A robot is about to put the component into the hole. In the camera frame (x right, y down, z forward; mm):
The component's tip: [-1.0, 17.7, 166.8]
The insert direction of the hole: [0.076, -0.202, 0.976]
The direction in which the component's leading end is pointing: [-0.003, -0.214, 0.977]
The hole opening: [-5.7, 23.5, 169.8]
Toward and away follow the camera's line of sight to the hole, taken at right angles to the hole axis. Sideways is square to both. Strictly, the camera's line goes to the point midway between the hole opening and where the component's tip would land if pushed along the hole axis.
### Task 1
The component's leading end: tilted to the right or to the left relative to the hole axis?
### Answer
Left
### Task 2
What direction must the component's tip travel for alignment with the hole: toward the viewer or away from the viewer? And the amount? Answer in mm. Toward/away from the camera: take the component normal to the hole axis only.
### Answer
Away, 7.4 mm
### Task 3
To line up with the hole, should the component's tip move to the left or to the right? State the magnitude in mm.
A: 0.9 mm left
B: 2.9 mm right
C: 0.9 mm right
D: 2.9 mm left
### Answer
D
